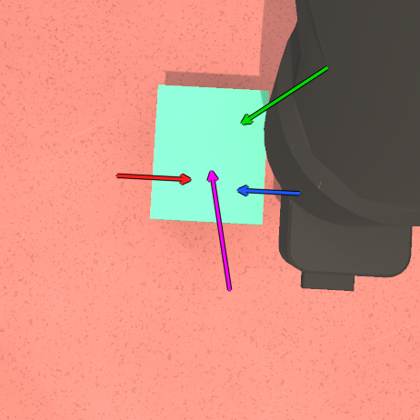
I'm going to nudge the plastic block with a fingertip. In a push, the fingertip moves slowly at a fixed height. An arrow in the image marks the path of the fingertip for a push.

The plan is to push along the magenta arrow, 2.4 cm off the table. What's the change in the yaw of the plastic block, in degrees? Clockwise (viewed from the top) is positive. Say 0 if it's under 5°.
0
